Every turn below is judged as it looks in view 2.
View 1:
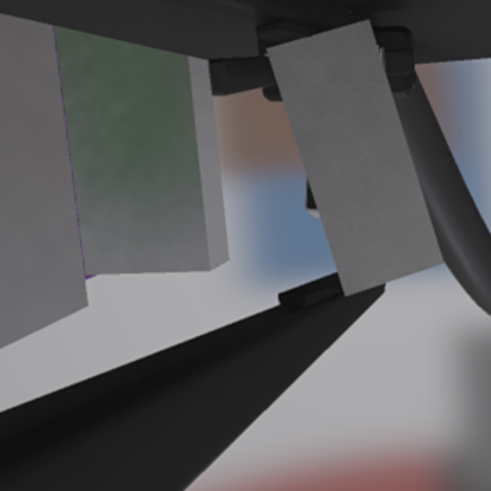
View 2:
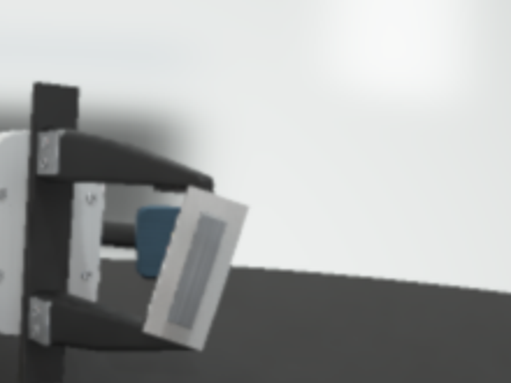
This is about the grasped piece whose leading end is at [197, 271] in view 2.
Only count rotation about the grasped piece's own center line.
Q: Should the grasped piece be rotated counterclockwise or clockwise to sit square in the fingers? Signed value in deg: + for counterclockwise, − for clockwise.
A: +13.0
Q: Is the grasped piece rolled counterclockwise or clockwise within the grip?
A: Clockwise
